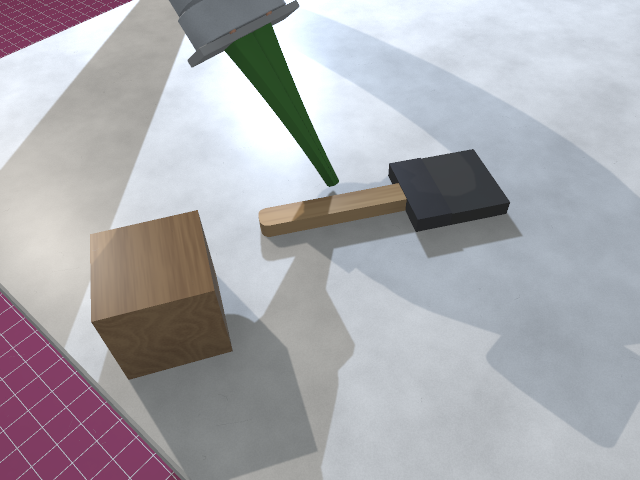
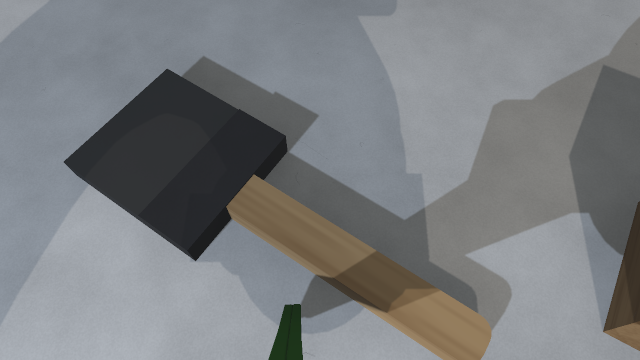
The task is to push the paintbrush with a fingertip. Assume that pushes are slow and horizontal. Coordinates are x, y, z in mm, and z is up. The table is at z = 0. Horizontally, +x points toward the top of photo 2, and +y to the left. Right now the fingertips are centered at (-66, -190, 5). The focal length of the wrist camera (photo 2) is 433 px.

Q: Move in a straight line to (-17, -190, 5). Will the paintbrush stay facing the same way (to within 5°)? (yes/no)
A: no
